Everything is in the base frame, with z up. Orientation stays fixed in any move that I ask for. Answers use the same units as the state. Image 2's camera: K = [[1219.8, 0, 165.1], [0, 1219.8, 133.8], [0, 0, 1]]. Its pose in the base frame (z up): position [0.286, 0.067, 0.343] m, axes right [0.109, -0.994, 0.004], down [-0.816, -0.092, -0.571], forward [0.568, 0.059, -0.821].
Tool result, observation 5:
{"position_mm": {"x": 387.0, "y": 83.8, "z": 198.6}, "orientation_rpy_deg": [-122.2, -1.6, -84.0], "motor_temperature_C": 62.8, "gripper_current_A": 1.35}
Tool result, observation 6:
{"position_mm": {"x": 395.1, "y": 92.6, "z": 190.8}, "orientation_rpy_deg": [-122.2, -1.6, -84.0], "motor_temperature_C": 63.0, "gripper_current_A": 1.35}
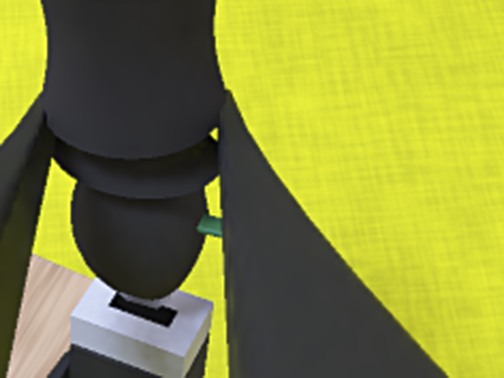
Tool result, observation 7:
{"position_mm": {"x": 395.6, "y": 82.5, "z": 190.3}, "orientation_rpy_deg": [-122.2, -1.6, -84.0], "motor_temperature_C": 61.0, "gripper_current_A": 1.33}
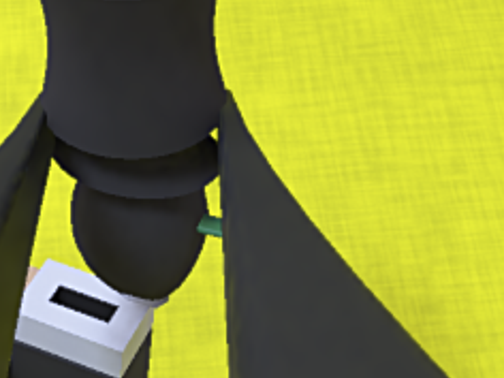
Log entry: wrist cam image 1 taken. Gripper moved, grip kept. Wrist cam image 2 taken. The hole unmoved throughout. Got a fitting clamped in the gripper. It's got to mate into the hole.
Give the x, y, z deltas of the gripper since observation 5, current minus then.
{"x": 8.6, "y": -1.3, "z": -8.3}
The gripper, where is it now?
{"x": 395.6, "y": 82.5, "z": 190.3}
